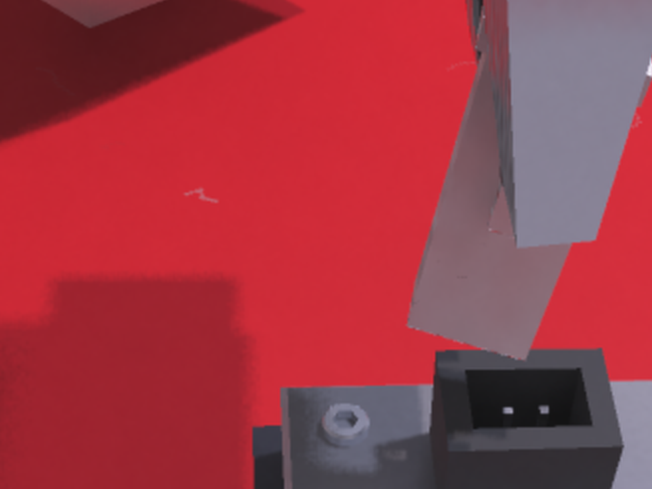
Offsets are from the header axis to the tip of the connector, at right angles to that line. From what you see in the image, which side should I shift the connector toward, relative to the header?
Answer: The right
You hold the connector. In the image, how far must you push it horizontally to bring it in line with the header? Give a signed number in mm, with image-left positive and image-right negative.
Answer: -5 mm
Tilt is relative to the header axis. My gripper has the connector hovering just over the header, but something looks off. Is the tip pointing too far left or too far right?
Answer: Too far left.
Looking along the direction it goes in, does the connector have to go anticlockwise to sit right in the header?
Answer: Yes
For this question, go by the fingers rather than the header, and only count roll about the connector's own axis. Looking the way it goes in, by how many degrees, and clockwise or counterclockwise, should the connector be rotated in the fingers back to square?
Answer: It should be rotated 12° counterclockwise back to square.
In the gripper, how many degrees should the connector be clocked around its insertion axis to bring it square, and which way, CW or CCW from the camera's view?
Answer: 12° CCW
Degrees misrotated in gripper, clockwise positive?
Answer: +12°
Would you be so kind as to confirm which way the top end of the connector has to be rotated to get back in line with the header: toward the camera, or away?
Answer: Toward
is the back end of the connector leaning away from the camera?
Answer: yes
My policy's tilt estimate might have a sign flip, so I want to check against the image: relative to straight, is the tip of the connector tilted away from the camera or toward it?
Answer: The tip is tilted toward the camera.
